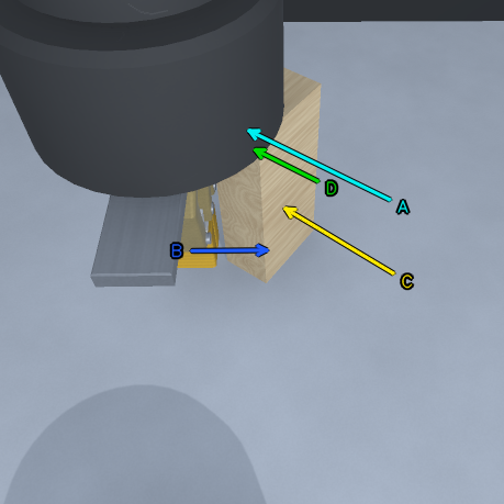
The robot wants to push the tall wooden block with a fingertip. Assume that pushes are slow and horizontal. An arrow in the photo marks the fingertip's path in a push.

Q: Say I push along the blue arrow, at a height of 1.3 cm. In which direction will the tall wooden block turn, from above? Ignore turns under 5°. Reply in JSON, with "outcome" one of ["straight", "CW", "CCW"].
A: {"outcome": "CCW"}
